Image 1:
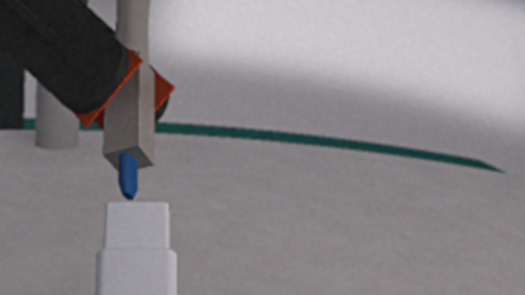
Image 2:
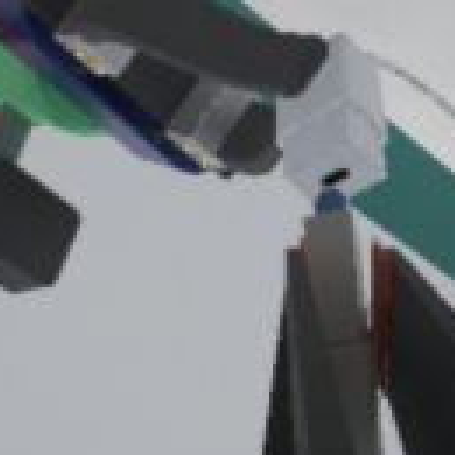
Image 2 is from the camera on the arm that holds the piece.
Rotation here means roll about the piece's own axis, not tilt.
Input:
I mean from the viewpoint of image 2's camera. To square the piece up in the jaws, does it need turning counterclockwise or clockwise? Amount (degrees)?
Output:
Clockwise, 16°
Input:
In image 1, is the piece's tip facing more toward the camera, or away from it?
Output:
Toward
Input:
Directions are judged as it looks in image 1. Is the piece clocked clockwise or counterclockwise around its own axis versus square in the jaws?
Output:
Clockwise
